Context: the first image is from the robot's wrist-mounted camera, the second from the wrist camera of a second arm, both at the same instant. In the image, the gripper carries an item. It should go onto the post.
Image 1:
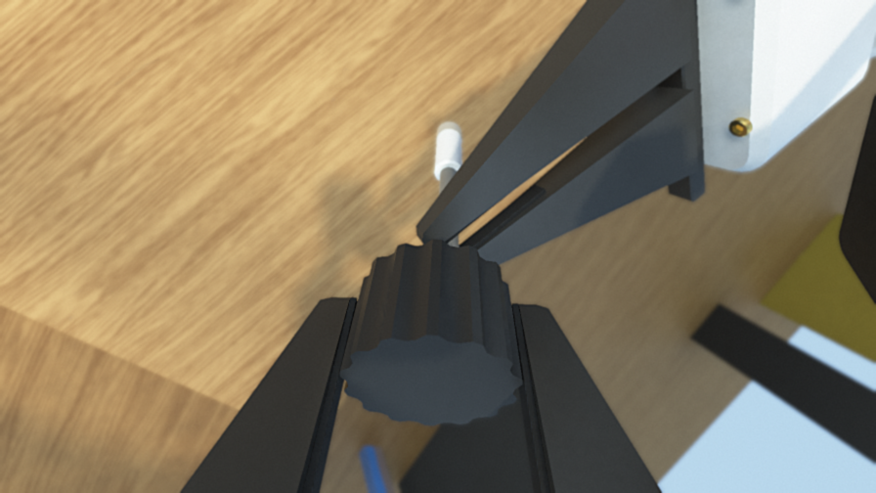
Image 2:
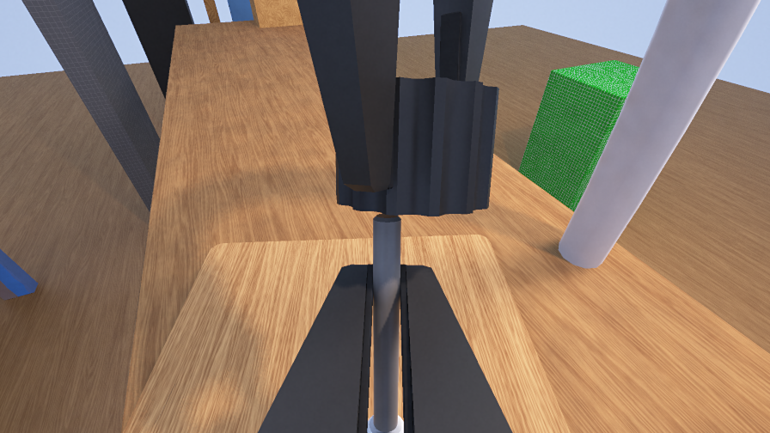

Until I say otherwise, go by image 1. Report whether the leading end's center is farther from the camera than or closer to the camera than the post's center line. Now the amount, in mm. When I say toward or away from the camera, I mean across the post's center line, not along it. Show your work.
Image 1: leading end at (435, 294), post at (447, 295)
Image 2: leading end at (411, 200), post at (387, 215)
Let g be the gap along the axis, d the offset away from image 1's camera, and s the offset to the right in image 1
s ≈ -2.3 mm
In image 1 it looks -0.2 mm out along the axis: 0.77 g + 0.64 d + 0.01 s = -0.2
In image 2 it looks 4.5 mm across the axis (right is positive): -0.88 d - 0.47 s = 4.5
Solving: g = 3.0 mm, d = -3.9 mm
So: 3.9 mm closer
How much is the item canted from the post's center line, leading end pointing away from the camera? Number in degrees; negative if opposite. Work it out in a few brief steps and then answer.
Leading end at (435, 294)
10 mm back along its center line: (433, 338)
If it were straight, that would be at (433, 338)
The difference has a component of 0.3 px closer to the camera
At about 3.26 px/mm, that's 0.3 / 3.26 = 0.1 mm
Its tail end leans asin(0.1 / 10) = 1° that way, so its leading end points farther from the camera
So: 1
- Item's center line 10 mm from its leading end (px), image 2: (413, 145)
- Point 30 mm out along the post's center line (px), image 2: (388, 43)
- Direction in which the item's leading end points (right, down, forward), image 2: [-0.02, 0.98, 0.22]
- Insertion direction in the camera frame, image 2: [-0.01, 0.98, 0.22]
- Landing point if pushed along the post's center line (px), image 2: (410, 215)
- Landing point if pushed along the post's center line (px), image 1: (435, 282)
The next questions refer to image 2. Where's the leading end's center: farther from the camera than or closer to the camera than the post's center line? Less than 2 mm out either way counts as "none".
none
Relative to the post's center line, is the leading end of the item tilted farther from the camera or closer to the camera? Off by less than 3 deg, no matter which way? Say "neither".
neither
